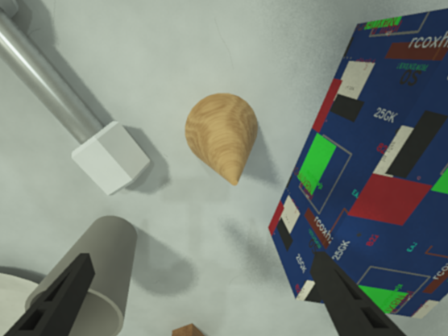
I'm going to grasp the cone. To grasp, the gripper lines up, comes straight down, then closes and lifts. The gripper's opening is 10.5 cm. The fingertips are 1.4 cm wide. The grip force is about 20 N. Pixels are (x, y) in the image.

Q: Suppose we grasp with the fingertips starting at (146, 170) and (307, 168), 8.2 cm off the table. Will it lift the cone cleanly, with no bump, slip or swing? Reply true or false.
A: true
